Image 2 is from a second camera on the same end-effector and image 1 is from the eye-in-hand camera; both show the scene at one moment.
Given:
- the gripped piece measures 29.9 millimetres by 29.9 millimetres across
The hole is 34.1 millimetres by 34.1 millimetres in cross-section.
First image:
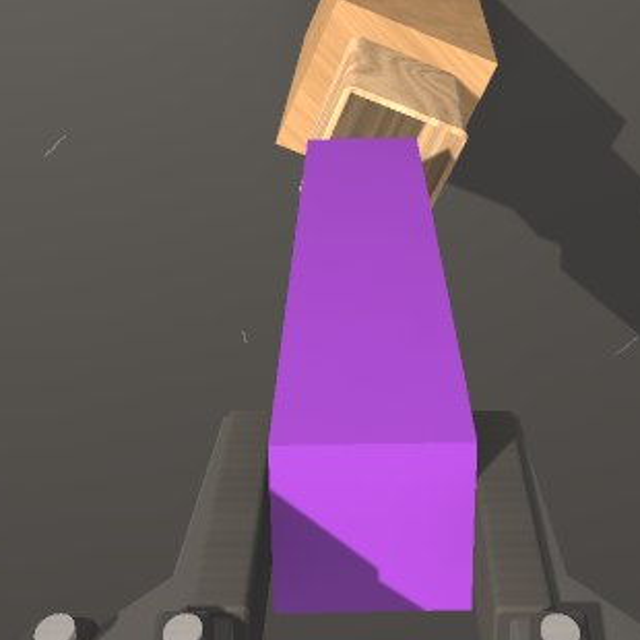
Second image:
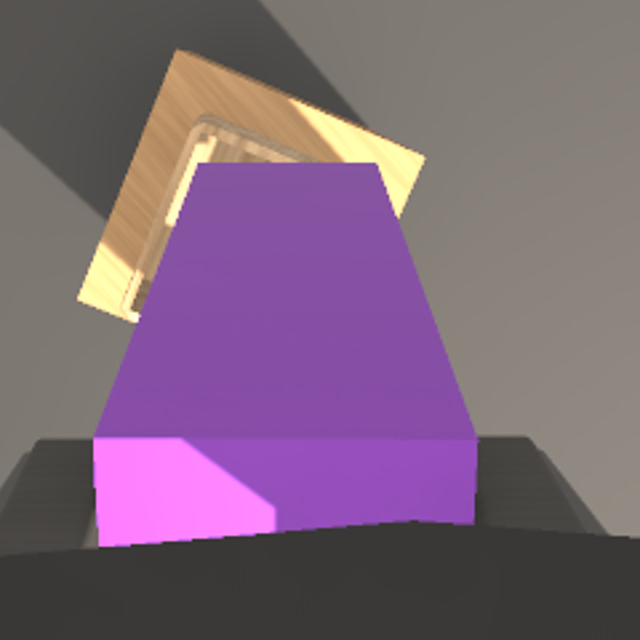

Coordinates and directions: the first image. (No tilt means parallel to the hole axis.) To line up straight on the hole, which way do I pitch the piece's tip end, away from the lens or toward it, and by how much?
Toward the lens, 5°
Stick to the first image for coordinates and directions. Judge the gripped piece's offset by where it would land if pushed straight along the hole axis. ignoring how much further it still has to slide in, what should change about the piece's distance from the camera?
make it closer
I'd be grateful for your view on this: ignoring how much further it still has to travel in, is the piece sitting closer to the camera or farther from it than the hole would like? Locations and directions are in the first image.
farther
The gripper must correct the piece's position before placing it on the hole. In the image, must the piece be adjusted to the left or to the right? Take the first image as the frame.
To the right
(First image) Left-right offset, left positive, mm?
5.4 mm
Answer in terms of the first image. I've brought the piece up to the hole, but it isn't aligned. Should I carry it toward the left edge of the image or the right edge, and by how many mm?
The right edge, 5.4 mm
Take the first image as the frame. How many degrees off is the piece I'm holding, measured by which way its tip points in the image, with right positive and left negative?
-2°
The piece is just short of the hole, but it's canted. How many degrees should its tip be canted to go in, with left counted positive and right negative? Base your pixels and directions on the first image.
-2°
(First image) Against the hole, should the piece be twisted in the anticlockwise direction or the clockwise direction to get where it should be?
clockwise
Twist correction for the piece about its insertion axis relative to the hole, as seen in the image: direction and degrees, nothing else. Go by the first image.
clockwise 23°
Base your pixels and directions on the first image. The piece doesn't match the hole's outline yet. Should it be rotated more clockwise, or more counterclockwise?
It should be rotated more clockwise.
